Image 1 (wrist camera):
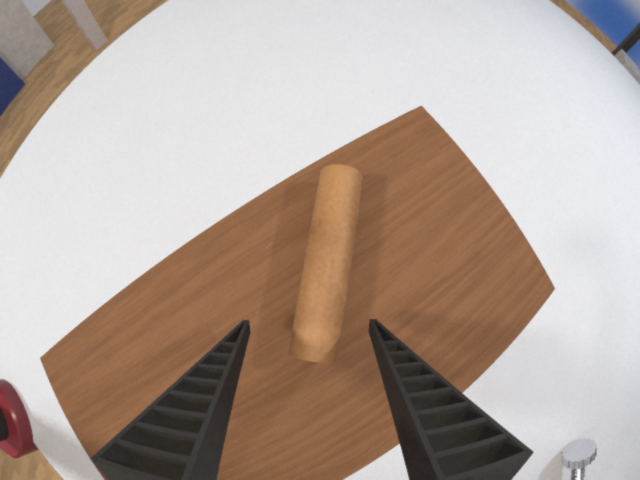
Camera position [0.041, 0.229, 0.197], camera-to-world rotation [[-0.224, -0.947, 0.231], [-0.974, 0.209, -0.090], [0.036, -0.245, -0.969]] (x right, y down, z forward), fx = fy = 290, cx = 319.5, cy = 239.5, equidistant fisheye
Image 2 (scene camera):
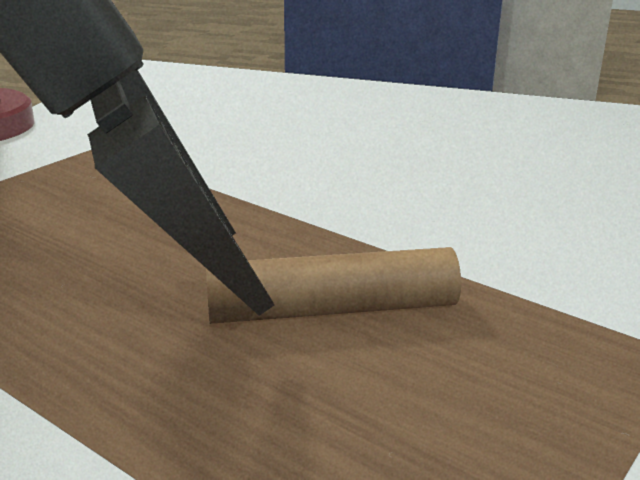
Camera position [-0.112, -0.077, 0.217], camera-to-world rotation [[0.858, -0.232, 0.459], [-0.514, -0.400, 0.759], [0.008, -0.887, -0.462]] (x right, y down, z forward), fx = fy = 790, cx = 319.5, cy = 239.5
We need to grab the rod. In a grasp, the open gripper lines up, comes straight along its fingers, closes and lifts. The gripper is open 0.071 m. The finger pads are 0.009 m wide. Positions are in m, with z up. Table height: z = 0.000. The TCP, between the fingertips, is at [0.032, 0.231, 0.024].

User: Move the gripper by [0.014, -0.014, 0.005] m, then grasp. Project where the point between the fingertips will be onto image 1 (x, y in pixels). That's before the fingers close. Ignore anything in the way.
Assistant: [328, 298]

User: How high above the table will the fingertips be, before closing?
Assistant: 0.029 m

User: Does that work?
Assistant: No

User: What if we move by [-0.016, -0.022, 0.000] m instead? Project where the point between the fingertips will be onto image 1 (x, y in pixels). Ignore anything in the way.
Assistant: [351, 344]

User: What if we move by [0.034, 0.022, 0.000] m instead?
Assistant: [260, 278]

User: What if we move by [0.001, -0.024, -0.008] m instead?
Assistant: [346, 316]

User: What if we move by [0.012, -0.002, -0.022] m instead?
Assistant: [308, 306]
